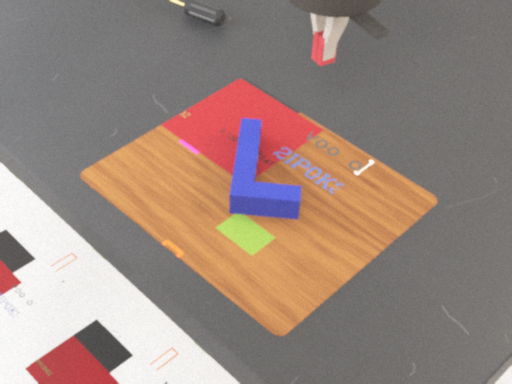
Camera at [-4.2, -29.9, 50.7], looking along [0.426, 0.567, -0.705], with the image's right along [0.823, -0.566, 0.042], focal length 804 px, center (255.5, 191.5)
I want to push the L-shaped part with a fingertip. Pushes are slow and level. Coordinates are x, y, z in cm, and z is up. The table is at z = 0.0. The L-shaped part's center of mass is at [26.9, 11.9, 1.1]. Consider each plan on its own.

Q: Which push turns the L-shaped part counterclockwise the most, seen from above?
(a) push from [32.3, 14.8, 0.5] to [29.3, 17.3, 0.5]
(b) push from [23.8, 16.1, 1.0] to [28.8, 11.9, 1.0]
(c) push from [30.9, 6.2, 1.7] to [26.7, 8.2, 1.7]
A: (a)

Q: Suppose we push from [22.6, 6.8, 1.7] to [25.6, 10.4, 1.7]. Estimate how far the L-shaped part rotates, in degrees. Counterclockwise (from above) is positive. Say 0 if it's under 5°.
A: 0

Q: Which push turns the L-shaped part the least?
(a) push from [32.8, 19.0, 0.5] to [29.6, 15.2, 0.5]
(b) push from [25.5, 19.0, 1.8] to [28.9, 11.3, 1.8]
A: (a)

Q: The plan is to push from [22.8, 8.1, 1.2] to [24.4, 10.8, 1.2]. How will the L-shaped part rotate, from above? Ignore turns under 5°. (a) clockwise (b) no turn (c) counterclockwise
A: a

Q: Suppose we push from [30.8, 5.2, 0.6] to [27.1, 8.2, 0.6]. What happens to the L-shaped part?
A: It slides, and turns clockwise by about 15° (seen from above).

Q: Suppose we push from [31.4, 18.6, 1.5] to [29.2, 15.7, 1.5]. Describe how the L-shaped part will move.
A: It slides along with almost no turn.

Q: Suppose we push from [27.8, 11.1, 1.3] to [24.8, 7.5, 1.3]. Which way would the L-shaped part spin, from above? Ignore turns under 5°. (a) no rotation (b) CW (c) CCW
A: b
